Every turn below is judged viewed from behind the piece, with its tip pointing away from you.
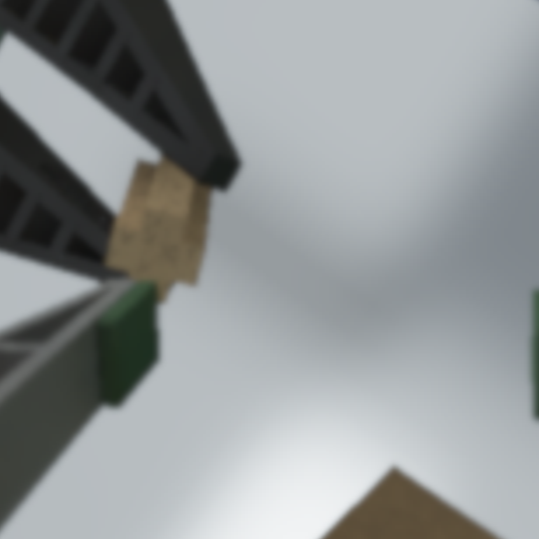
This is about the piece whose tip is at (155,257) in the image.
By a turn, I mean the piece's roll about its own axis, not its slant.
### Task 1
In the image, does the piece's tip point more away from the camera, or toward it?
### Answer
Toward
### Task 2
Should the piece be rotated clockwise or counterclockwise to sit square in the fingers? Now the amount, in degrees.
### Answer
Counterclockwise, 15°
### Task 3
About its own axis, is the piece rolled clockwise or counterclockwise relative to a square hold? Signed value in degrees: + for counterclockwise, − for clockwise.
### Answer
-15
